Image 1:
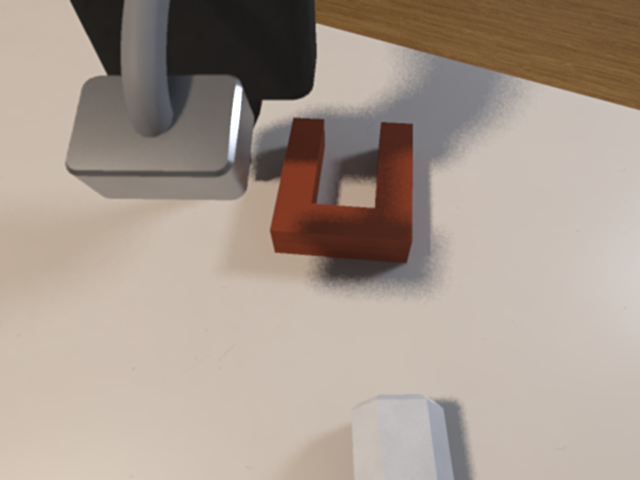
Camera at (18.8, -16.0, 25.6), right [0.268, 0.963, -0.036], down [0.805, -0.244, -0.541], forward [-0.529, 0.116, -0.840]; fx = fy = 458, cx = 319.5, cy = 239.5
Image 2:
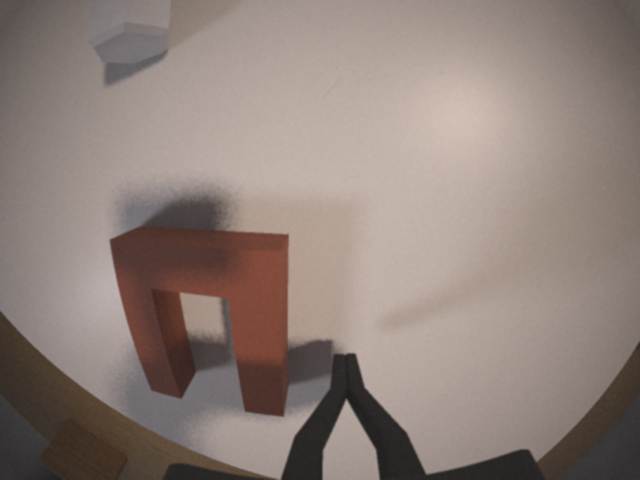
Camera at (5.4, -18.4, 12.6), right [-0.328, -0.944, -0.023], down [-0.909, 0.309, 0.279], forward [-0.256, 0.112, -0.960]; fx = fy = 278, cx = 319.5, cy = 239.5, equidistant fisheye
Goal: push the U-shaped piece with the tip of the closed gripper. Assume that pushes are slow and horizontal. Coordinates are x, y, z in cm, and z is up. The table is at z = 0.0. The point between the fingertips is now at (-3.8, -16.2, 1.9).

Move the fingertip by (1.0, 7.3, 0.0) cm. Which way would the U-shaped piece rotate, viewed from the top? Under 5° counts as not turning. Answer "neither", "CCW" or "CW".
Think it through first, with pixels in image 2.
The push goes from (344, 361) to (212, 372).
In image 2, it goes mostly left.
The center of mass is at (203, 317). Projected to the push's height, it's at (199, 322).
The push's line passes below the center of mass.
Pushing left, below the center of mass, turns it clockwise.
Answer: CW
